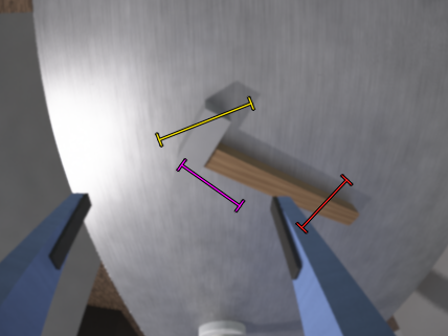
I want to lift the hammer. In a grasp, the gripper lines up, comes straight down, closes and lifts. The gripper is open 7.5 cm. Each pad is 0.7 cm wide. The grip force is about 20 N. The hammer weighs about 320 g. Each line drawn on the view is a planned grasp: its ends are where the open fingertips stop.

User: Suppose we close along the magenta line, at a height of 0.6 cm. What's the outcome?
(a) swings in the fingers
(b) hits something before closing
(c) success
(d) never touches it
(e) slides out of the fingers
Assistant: b
